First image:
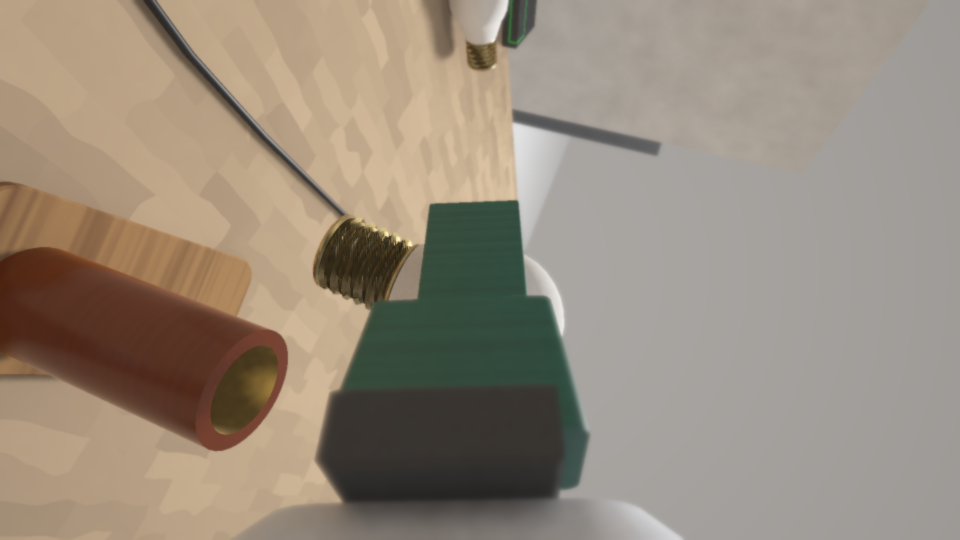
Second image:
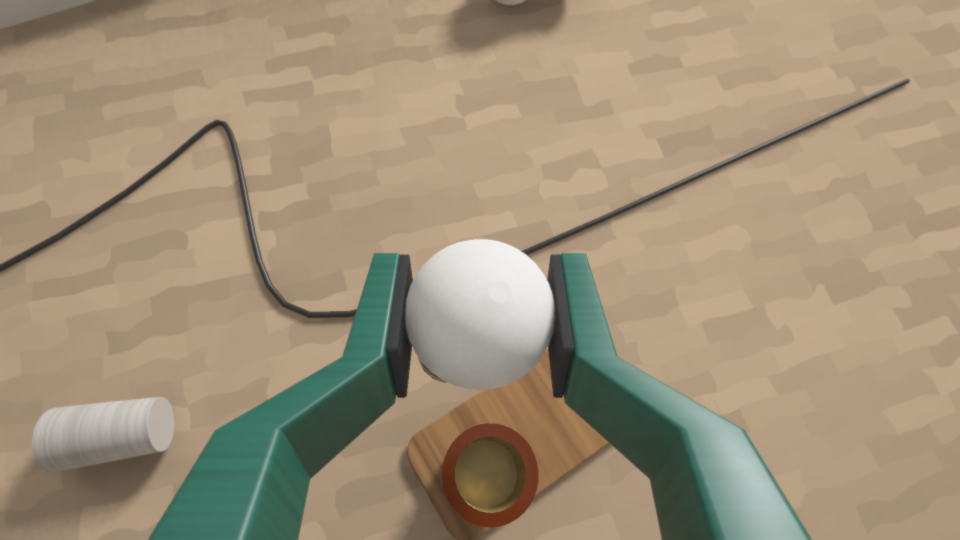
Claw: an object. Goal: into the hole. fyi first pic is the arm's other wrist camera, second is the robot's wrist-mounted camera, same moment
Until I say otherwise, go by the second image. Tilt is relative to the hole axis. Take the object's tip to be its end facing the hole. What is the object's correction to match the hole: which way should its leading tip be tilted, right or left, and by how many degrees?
Right, 10 degrees
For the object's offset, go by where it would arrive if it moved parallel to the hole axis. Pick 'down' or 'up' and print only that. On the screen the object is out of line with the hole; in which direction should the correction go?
down
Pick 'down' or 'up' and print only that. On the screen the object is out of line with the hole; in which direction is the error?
up
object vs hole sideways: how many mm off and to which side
11.0 mm, left
